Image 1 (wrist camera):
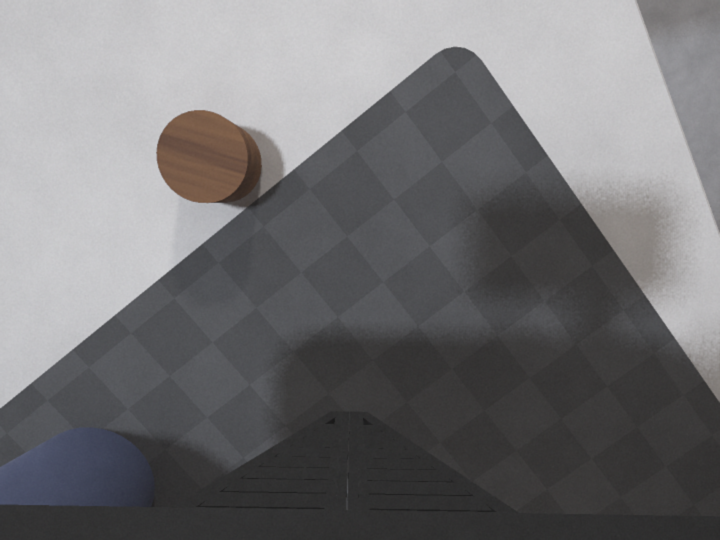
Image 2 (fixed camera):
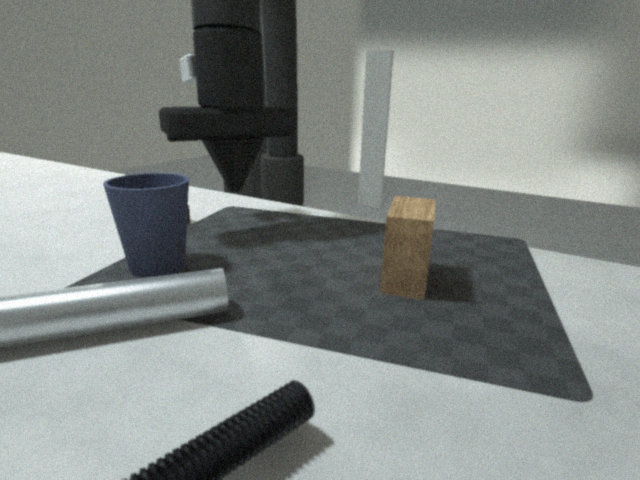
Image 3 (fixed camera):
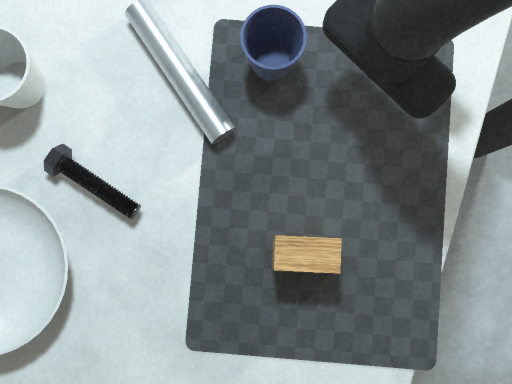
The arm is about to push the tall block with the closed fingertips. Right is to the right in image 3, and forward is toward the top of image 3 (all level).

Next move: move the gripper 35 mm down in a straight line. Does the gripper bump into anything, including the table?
No
